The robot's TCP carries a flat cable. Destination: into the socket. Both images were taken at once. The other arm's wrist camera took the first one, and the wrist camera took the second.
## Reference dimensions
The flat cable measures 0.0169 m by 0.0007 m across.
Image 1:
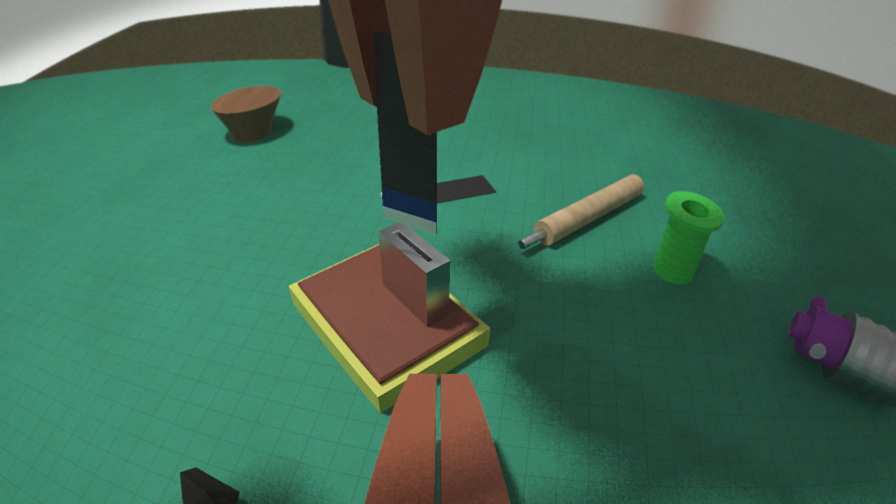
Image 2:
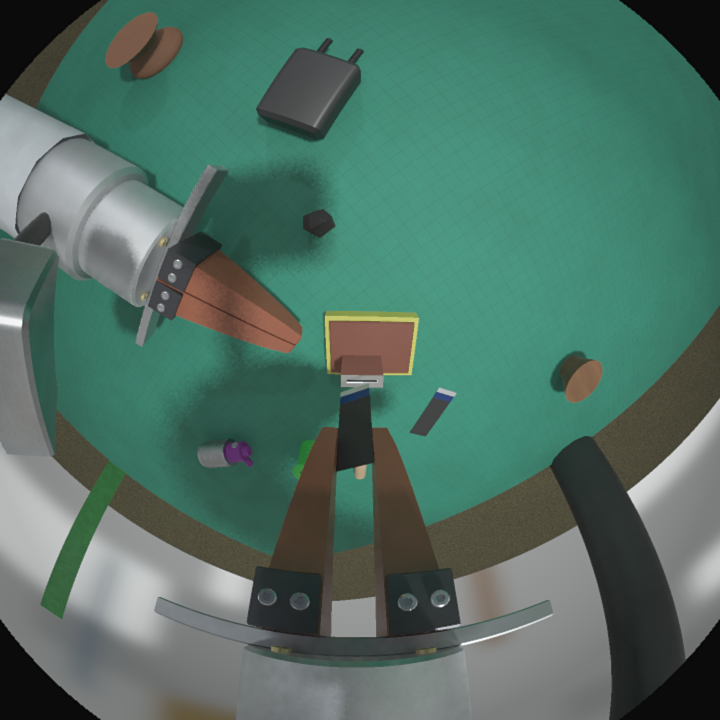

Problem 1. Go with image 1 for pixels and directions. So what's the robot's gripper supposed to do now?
Twist the flat cable 24 degrees clockwise, as seen from its back end. Move the flat cable 1 mm to the right and 5 mm further from the camera. Then guide it straight in.
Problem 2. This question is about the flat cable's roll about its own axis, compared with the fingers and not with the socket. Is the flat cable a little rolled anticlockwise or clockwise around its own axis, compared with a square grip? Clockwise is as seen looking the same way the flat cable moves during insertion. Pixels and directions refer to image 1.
anticlockwise
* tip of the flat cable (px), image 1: x=409, y=225
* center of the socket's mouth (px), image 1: x=412, y=245
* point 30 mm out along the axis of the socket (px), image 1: x=410, y=156
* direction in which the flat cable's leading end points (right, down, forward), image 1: [-0.02, 0.78, 0.63]
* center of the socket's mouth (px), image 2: x=362, y=381
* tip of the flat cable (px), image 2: x=355, y=388
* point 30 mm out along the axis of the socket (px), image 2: x=362, y=416
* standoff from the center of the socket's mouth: 11 mm
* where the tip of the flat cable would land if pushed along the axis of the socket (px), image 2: x=355, y=376
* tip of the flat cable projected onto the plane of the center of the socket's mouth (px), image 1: x=410, y=256
